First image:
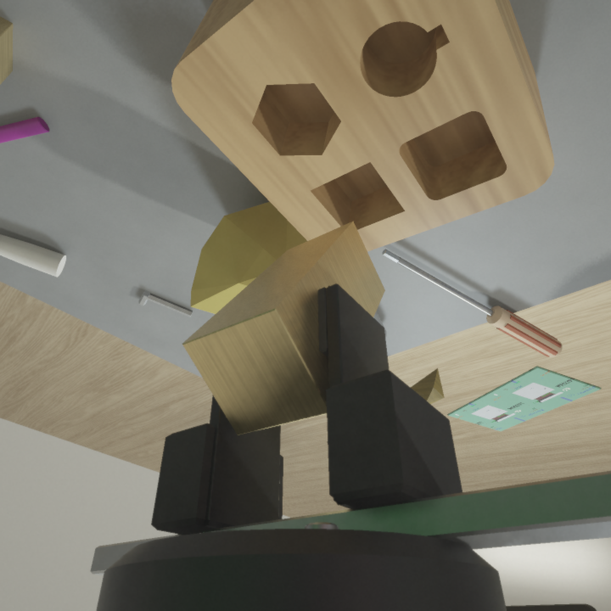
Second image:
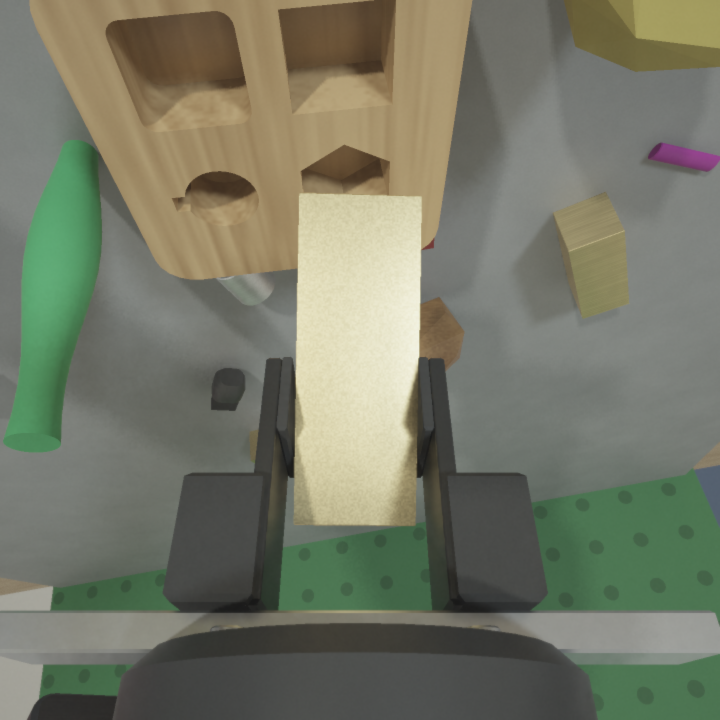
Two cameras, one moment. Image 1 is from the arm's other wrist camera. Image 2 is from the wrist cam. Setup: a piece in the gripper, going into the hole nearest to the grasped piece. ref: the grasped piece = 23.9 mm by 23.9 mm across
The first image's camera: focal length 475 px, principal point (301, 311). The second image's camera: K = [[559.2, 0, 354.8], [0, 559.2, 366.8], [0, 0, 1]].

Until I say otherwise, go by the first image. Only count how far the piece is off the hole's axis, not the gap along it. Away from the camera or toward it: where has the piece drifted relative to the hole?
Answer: Toward it
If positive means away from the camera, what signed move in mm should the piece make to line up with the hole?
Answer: +7.2 mm
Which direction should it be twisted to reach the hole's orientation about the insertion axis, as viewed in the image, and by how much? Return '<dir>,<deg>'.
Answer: counterclockwise,2
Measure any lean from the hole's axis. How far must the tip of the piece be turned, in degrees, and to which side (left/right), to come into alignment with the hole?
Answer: 11 degrees, left
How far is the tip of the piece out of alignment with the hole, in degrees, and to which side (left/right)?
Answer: 11 degrees, right
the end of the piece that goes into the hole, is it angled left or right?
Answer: right
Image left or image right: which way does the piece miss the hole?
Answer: Image left
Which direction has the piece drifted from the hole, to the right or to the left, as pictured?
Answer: It has drifted to the left.
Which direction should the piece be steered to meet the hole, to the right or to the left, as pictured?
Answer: It should be steered to the right.
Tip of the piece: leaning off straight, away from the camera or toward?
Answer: Away
